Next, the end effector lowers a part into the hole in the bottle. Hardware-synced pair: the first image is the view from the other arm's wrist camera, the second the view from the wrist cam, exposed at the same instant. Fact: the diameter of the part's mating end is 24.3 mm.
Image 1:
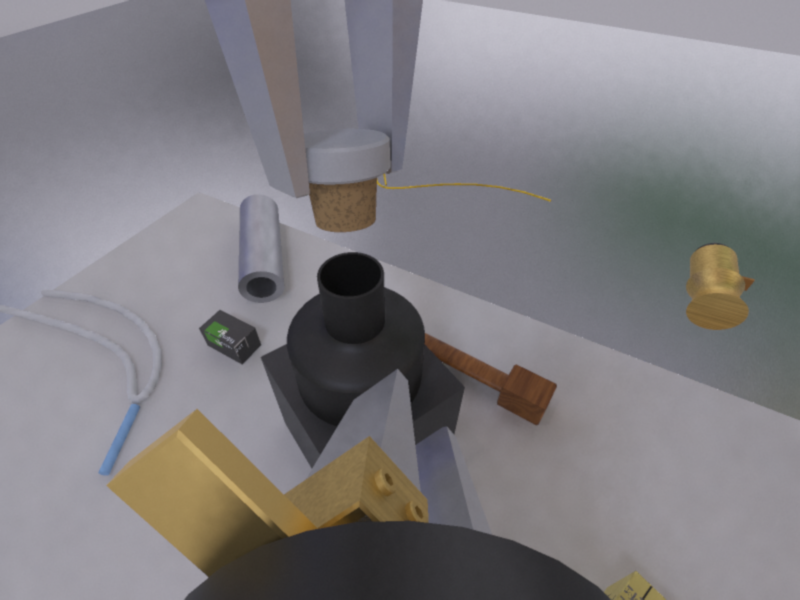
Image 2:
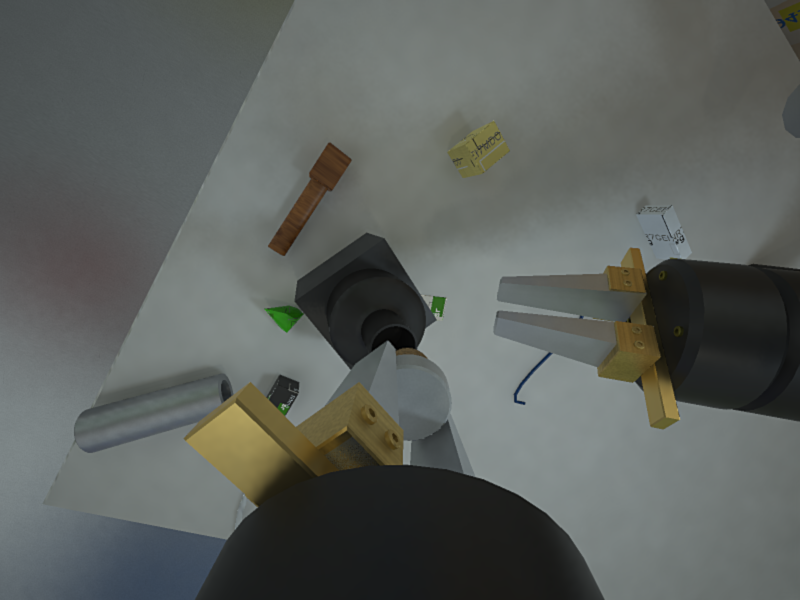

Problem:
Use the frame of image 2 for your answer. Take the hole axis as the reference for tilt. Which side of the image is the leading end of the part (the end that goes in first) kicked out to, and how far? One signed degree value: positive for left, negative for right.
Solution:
-17°

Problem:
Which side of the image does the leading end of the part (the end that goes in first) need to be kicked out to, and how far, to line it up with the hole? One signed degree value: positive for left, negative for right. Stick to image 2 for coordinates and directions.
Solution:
17°

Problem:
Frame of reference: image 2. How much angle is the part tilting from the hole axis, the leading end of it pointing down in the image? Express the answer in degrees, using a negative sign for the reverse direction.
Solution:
-1
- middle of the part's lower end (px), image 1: [345, 220]
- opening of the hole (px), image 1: [350, 274]
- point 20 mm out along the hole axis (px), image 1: [346, 235]
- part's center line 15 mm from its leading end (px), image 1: [341, 179]
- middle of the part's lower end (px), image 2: [407, 369]
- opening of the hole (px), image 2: [393, 347]
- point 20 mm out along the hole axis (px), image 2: [404, 363]
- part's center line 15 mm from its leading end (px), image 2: [407, 386]
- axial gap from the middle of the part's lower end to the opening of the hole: 26.9 mm
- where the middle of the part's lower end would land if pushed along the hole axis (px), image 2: [393, 347]
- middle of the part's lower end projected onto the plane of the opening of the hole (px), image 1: [350, 274]
